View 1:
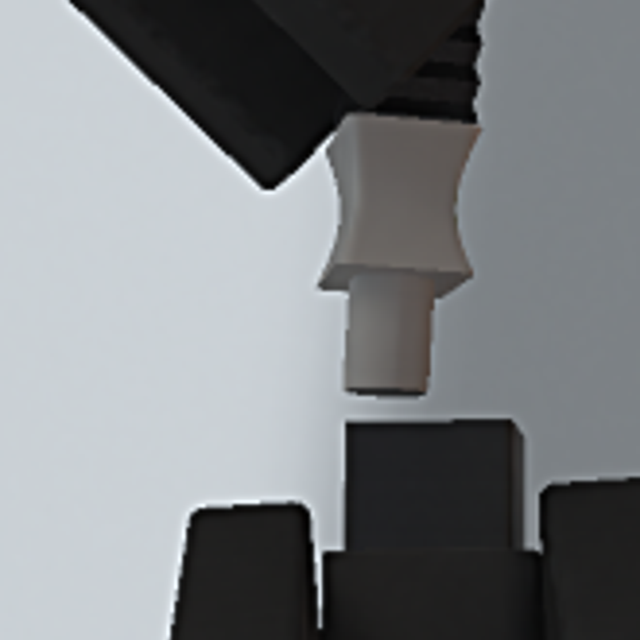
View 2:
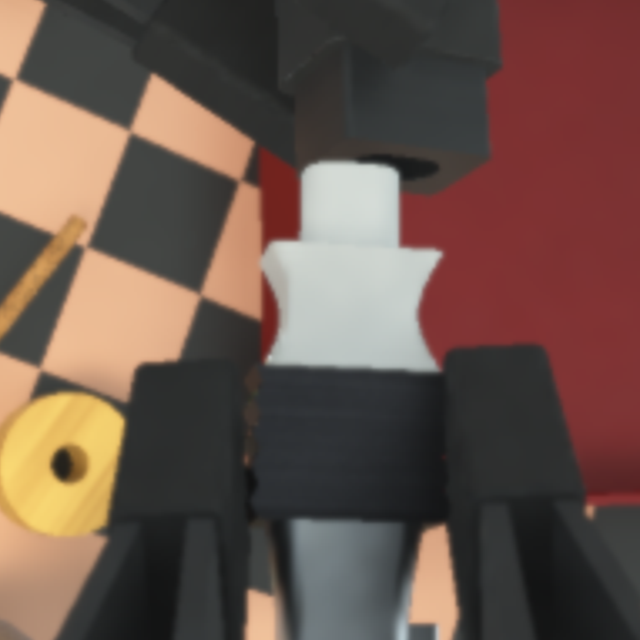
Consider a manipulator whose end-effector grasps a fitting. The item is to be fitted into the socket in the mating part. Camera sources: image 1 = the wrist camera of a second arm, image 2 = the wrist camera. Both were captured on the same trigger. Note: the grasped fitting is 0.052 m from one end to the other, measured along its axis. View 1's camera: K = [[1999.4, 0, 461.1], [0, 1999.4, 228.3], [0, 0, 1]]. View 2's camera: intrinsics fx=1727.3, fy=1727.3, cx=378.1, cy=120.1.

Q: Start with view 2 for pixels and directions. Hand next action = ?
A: Tilt the fitting's back end 3° right and 3° toward the camera, pivoting on its tip. Roll it 15° clockwise, as seen from its back end. Move the fitting 3.7 mm right and 5.3 mm away from the camera. Then slide it straight in.

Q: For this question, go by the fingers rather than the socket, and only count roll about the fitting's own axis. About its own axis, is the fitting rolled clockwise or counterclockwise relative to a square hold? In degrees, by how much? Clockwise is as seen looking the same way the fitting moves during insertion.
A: Clockwise, 10°
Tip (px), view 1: (385, 392)
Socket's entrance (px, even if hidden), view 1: (438, 430)
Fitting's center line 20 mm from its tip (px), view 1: (402, 109)
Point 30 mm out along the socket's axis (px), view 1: (437, 25)
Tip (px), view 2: (350, 172)
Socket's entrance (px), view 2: (392, 168)
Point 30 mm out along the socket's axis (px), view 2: (405, 506)
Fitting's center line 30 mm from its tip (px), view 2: (343, 526)
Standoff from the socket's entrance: 2.1 mm
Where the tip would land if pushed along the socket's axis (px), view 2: (350, 149)
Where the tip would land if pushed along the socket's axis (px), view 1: (384, 423)
